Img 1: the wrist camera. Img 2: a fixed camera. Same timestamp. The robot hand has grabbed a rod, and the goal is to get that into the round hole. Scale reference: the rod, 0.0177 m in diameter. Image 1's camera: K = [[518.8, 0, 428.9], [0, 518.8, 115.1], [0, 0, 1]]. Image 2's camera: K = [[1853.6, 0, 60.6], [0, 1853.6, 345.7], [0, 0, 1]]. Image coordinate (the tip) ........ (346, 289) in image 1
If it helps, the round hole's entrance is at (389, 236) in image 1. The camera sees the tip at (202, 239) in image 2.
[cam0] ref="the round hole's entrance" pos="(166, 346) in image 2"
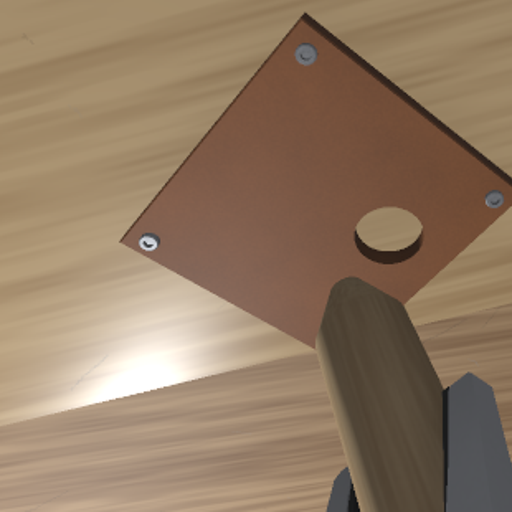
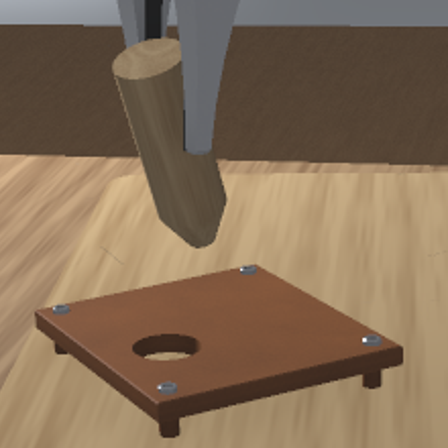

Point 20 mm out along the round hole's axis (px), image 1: (389, 292)
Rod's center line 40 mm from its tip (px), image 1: (424, 495)
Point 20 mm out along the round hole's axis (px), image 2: (163, 272)
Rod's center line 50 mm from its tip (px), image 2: (152, 71)
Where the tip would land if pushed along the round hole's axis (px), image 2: (205, 338)
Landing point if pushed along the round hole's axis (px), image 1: (354, 213)
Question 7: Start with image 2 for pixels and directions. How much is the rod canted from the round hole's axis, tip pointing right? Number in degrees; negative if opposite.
12
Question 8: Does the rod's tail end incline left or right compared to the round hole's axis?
Left
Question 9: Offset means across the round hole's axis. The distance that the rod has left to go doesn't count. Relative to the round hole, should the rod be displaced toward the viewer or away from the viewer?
Toward the viewer
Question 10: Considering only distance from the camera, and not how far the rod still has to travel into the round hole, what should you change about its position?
Move it closer to the camera
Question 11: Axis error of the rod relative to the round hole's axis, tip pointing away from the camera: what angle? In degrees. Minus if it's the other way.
16
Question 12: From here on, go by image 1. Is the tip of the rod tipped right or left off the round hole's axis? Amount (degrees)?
Left, 20°
